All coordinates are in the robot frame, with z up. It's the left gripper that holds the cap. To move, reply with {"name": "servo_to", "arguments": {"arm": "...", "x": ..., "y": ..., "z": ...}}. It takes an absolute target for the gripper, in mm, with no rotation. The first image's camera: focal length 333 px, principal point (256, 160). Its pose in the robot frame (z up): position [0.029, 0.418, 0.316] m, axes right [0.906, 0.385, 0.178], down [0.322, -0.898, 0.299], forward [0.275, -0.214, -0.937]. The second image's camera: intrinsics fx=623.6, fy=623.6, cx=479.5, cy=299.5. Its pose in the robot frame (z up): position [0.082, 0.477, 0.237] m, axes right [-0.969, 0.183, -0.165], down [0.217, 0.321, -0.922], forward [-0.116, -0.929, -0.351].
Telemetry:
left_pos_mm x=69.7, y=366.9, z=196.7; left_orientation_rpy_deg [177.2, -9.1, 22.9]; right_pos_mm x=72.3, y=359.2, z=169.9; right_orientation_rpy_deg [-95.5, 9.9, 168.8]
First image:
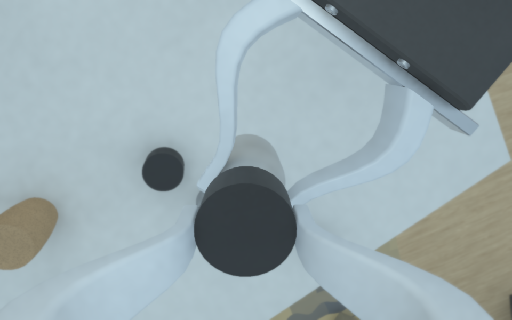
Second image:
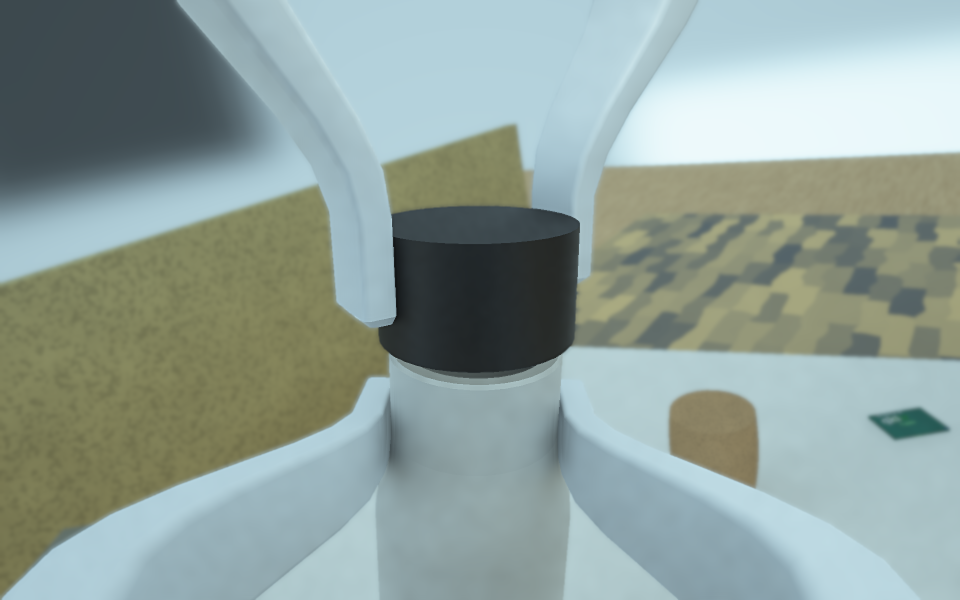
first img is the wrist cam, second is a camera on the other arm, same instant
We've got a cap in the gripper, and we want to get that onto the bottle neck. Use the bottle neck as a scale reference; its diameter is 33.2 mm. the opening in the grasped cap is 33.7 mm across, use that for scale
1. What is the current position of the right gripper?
x=72.3, y=359.2, z=169.9

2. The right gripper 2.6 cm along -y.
{"name": "servo_to", "arguments": {"arm": "right", "x": 72.3, "y": 333.2, "z": 169.9}}
